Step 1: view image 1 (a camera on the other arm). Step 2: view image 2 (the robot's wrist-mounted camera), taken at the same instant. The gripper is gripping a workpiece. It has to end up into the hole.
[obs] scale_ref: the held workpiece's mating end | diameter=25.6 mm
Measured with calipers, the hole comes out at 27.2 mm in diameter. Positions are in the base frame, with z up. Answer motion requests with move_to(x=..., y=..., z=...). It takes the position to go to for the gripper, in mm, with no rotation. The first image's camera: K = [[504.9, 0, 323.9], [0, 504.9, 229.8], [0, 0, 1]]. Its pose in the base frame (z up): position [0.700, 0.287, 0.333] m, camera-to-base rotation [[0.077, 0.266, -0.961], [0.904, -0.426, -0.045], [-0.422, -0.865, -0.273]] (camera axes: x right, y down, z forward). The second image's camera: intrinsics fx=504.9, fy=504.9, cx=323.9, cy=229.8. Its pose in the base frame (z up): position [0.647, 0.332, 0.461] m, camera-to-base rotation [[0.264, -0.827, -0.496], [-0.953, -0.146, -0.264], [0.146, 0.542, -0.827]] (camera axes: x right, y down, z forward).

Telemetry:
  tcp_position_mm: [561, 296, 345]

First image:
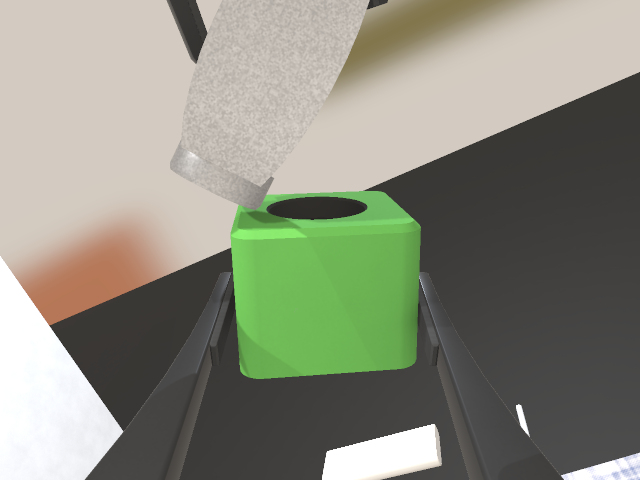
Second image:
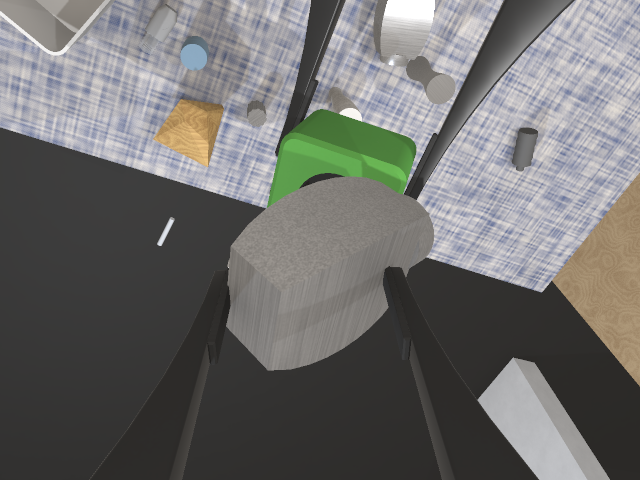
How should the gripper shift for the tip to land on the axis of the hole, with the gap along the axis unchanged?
move_to(x=554, y=321, z=334)
